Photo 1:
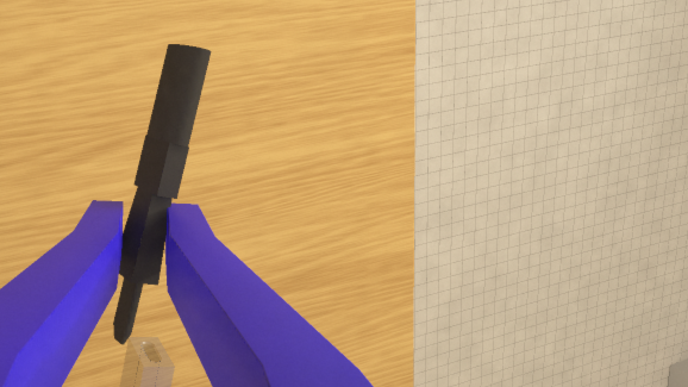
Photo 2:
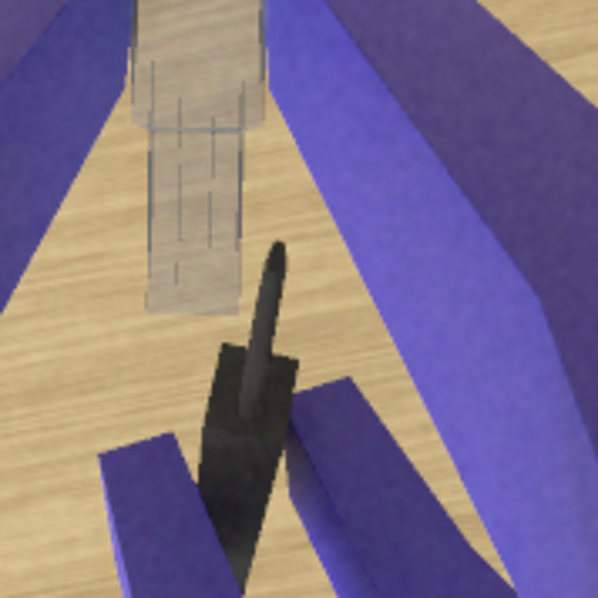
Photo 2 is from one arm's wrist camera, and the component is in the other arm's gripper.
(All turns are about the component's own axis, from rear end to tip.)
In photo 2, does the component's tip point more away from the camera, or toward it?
toward
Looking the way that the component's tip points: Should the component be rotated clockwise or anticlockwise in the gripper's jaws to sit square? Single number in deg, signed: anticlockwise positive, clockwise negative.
-28.3
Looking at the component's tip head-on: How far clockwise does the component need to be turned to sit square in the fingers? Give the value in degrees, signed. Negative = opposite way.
-28.3
